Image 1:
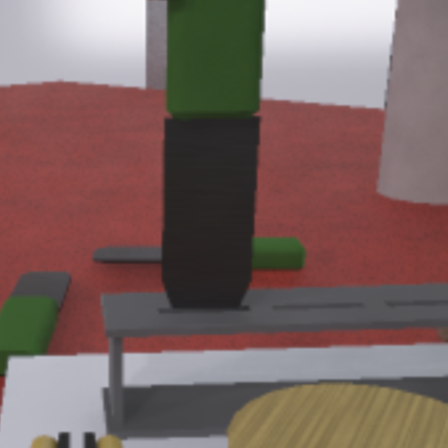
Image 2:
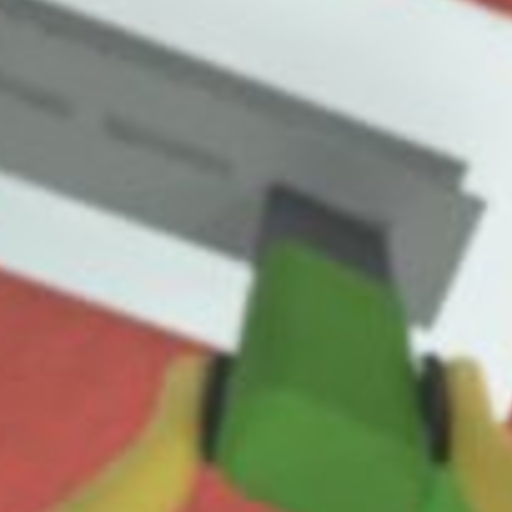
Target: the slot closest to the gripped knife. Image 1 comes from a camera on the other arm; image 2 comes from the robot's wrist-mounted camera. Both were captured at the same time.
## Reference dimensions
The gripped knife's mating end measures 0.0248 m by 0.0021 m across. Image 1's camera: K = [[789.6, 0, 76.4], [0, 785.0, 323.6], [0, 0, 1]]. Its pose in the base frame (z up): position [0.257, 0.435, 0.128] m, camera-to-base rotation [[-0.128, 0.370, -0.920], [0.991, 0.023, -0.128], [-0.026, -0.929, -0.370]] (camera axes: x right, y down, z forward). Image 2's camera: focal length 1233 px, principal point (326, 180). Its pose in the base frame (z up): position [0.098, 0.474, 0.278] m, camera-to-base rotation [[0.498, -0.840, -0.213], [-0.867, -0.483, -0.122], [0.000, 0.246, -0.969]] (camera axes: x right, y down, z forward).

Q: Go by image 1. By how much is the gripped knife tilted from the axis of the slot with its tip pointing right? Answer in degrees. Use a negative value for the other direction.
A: 0

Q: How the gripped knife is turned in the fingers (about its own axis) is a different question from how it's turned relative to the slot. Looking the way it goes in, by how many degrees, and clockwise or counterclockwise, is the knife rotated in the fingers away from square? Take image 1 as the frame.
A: It's rotated 27° clockwise away from square.

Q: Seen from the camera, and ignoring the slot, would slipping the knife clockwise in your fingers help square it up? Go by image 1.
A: No

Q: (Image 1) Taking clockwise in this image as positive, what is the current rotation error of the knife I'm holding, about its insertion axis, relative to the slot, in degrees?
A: +6°

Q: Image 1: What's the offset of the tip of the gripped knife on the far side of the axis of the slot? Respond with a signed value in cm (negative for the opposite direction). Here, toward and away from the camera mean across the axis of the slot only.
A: 0.0

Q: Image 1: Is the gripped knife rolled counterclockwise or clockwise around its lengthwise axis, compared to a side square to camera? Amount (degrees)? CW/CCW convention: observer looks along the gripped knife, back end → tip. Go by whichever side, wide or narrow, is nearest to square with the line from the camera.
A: Counterclockwise, 4°

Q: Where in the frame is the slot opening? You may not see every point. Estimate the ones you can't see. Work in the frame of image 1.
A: (204, 309)

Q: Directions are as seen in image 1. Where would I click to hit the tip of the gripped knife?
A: (205, 307)

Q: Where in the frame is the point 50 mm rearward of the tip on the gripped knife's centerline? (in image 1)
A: (211, 129)

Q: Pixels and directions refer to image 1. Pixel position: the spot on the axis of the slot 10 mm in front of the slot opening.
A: (205, 276)

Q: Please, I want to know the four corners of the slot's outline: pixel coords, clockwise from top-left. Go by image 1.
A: (157, 308), (249, 306), (252, 310), (159, 313)

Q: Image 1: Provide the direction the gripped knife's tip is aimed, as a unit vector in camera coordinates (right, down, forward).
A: [0.03, 0.93, 0.36]

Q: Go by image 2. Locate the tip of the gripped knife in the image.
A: (327, 206)

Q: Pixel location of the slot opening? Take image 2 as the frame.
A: (327, 207)

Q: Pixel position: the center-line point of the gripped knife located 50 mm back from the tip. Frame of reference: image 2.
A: (327, 294)

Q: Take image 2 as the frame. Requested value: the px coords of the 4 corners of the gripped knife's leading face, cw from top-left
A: (285, 182), (372, 226), (369, 230), (282, 186)

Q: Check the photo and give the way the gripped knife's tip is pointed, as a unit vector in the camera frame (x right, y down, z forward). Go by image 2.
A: [0.00, -0.25, 0.97]

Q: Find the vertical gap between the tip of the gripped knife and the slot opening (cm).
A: 0.1 cm

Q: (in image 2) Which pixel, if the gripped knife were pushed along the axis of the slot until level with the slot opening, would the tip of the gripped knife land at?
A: (327, 205)

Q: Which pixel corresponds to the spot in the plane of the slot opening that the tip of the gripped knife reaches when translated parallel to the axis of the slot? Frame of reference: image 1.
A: (204, 310)

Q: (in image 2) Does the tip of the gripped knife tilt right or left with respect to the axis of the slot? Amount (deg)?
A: 0°
